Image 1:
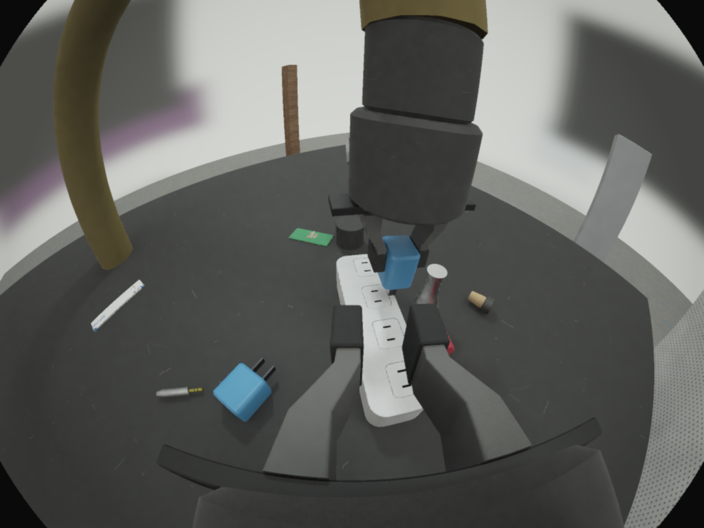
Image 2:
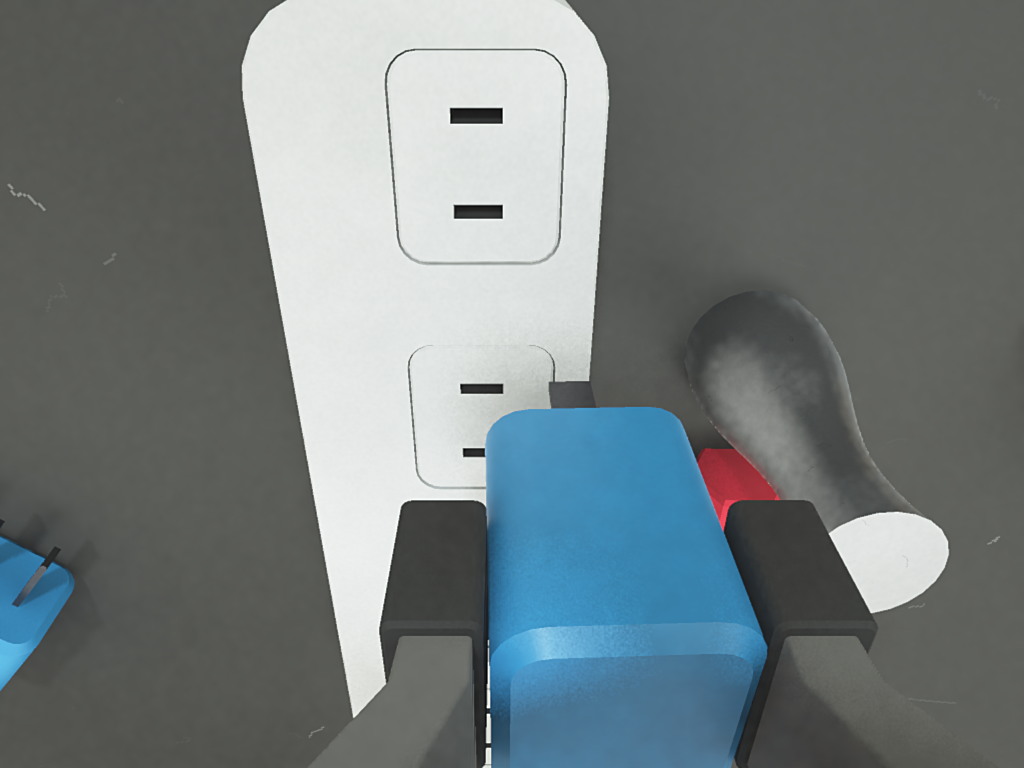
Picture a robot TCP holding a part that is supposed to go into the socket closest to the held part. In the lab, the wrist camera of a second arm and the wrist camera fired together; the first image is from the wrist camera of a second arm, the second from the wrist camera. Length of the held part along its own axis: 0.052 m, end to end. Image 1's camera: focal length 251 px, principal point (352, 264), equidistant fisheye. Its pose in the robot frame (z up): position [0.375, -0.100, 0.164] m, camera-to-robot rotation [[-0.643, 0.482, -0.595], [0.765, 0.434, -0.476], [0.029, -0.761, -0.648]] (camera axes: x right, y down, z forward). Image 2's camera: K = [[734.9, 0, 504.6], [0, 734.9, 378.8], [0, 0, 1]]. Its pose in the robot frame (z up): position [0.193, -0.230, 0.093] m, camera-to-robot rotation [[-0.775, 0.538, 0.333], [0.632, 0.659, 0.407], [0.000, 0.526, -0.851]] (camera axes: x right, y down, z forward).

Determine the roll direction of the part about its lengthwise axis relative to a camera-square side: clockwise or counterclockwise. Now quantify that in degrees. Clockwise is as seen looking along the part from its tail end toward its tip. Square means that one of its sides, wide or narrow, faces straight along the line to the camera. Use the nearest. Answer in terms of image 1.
Counterclockwise, 27.7°

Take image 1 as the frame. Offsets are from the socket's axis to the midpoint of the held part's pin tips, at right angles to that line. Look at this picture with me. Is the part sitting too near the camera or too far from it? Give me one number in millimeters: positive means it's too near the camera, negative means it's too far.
-7.8 mm

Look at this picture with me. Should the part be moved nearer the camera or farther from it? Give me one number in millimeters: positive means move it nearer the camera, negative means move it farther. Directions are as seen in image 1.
+7.8 mm

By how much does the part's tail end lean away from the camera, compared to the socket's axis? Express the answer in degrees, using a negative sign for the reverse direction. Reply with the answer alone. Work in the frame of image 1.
-1.5

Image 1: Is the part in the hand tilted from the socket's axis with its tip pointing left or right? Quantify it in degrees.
Left, 2.8°

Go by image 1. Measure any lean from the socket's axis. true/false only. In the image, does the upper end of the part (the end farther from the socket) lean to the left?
false

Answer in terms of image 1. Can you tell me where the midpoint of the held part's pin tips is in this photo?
(389, 289)

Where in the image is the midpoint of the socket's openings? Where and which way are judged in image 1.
(376, 296)

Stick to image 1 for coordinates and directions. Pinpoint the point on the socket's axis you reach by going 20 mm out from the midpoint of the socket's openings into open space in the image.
(378, 280)

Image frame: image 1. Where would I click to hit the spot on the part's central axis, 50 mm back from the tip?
(400, 248)

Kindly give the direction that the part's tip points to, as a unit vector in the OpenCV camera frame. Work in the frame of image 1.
[-0.07, 0.74, 0.67]

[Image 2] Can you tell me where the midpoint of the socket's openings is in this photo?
(482, 421)

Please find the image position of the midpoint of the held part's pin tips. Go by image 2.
(566, 417)

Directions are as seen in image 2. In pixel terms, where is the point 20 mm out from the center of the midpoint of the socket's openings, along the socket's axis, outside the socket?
(478, 504)

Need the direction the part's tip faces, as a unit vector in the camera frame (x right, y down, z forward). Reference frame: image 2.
[-0.03, -0.56, 0.83]

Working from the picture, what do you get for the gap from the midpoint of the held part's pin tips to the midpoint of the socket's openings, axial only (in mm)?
2.8 mm

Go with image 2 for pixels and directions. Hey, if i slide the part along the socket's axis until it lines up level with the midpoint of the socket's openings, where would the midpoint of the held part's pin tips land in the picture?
(565, 407)

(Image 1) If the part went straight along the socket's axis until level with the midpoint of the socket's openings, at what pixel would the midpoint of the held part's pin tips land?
(389, 292)
